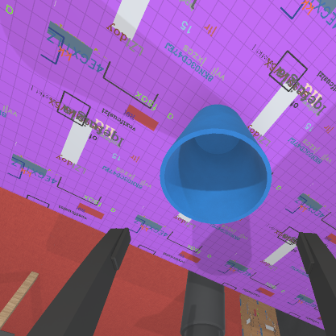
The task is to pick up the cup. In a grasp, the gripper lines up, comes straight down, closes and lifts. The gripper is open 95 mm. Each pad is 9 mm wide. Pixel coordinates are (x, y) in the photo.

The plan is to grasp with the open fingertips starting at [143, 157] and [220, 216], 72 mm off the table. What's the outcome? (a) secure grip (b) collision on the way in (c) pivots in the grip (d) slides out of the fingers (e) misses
d
